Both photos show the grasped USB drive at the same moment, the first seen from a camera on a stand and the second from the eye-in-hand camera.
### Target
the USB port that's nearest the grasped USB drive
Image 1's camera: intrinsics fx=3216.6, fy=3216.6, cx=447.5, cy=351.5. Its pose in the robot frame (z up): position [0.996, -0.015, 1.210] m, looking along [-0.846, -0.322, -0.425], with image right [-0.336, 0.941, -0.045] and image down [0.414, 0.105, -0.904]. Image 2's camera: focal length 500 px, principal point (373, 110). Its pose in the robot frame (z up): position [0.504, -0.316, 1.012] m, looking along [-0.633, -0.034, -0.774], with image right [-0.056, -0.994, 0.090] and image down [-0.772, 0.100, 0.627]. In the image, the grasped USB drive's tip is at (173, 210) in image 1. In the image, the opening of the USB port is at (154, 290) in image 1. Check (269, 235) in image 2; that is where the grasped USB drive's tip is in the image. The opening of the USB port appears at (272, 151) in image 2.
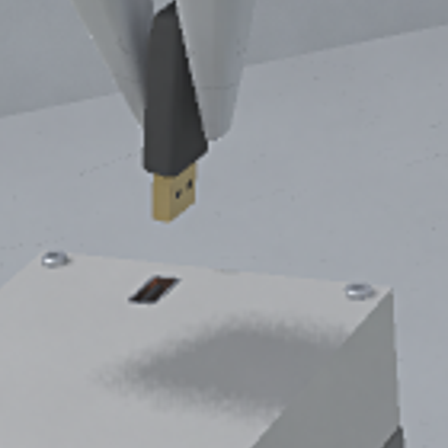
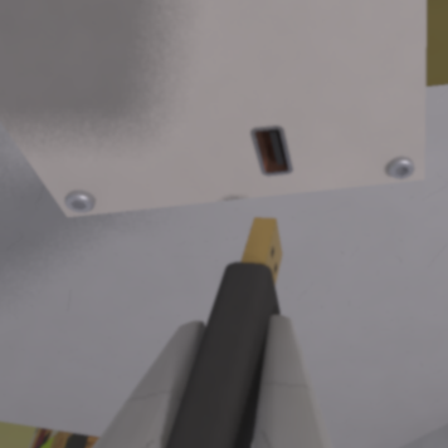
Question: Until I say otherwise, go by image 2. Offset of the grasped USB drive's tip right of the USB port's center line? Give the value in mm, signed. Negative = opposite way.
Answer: 0.9

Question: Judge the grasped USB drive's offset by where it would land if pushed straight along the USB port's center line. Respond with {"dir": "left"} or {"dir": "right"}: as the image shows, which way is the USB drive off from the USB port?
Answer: {"dir": "right"}

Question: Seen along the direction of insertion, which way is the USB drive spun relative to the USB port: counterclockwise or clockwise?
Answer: It's spun clockwise.

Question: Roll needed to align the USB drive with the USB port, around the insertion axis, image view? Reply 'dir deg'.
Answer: ccw 4

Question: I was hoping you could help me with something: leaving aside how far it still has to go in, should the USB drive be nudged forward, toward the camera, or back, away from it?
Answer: forward

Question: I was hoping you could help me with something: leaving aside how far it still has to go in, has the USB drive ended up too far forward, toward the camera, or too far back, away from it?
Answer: back

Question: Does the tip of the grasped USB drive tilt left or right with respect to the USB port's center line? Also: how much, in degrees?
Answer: right, 8 deg

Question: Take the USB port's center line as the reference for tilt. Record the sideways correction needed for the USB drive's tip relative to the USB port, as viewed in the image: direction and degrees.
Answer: Left, 8°

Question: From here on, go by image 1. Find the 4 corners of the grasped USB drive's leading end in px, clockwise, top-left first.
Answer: (150, 219), (176, 197), (195, 202), (169, 224)

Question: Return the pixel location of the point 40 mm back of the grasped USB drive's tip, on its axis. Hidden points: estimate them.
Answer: (181, 39)

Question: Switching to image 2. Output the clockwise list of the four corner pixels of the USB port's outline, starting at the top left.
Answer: (253, 130), (279, 128), (289, 171), (265, 173)

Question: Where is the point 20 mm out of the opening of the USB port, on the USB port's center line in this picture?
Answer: (265, 227)

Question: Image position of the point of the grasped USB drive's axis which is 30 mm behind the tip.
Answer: (227, 392)

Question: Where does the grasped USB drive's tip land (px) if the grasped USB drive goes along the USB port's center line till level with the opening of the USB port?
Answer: (273, 183)

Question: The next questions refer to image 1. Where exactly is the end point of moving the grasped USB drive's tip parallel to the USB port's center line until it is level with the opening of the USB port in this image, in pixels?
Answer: (178, 273)

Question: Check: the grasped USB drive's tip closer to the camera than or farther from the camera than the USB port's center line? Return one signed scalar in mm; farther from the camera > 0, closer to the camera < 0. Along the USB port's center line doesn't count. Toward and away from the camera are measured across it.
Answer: 8.0

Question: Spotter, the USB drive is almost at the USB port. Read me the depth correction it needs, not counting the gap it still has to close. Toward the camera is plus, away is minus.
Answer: +8.0 mm
